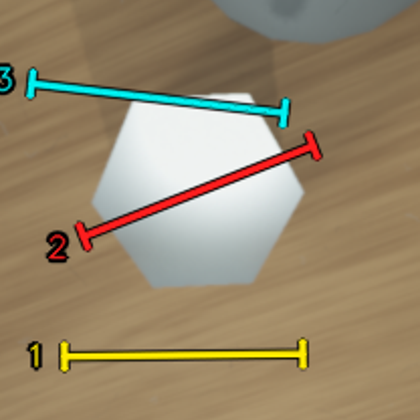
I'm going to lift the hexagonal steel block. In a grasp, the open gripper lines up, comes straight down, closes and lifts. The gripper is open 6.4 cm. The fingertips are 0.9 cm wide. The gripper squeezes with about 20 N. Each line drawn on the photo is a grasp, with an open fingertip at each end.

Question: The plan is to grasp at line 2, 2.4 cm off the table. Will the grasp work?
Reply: Yes
